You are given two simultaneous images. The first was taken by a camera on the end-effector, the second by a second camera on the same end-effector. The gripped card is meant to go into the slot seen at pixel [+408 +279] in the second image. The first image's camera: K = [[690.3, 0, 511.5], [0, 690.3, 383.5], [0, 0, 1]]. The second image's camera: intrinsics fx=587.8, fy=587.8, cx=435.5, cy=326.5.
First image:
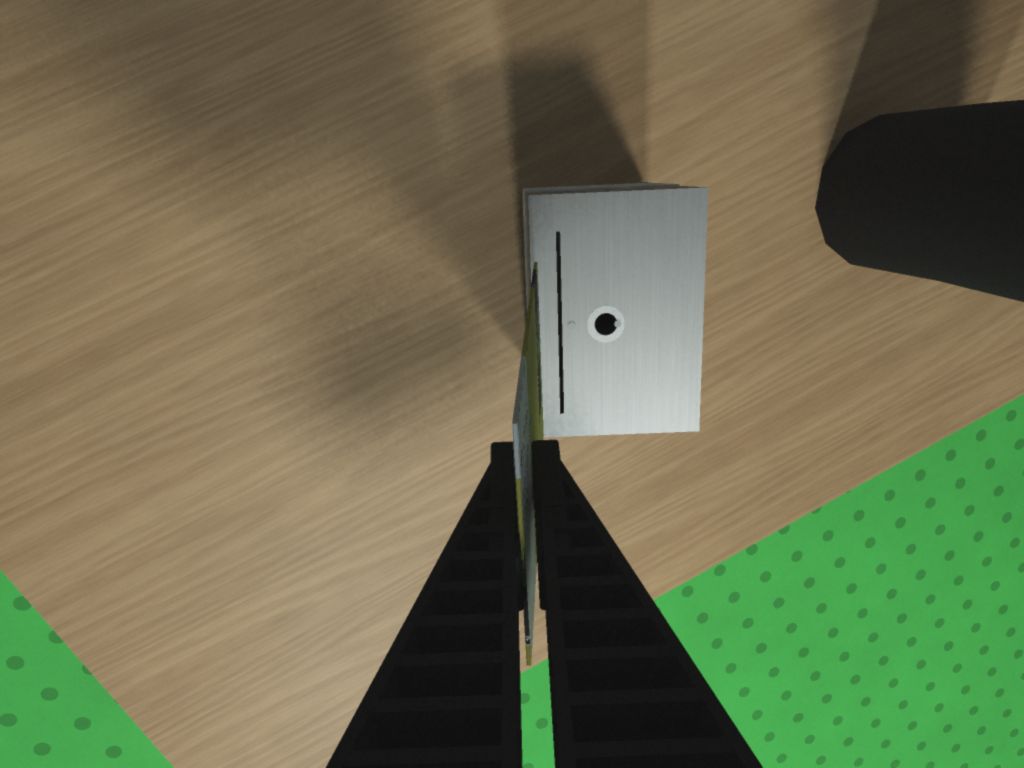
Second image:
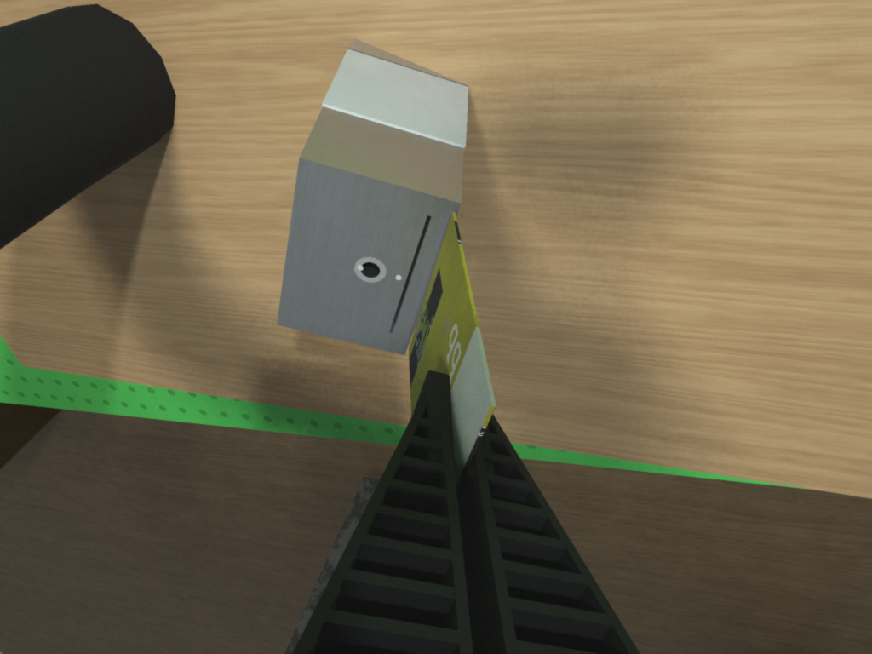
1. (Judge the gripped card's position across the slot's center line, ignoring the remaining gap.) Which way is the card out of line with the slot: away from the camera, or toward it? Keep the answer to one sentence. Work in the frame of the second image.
It is out of line toward the camera.

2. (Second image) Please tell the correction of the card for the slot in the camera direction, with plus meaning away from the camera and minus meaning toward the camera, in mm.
+5.0 mm

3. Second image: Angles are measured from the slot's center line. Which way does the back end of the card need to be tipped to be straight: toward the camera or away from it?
The back end needs to be tipped away from the camera.

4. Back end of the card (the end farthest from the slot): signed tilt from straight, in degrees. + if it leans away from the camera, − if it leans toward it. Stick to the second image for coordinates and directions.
-9.2°

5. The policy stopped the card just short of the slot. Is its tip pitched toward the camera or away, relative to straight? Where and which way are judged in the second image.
Its tip is pitched away from the camera.

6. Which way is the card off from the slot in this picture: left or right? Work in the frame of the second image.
right

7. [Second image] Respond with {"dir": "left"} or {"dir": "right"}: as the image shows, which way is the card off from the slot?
{"dir": "right"}

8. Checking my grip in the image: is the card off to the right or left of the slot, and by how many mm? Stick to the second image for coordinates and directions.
Right, 7.5 mm

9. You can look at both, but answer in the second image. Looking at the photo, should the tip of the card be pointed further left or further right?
It should be pointed further right.

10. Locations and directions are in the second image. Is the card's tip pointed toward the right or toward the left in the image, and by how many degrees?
Toward the left, 5.9°
